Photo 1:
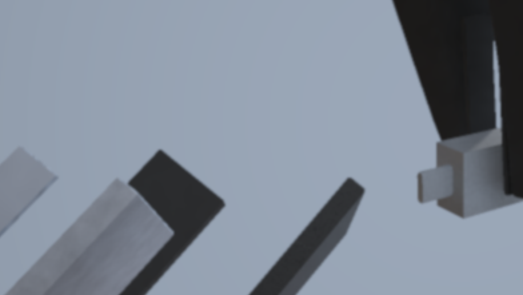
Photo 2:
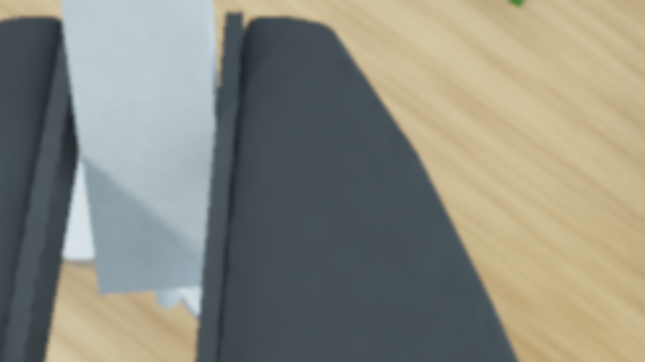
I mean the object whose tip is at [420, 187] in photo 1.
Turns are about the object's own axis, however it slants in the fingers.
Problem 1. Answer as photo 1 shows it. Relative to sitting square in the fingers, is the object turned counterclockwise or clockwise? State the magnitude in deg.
5.1° clockwise

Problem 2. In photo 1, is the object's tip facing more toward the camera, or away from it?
Toward

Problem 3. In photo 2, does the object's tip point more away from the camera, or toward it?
Away
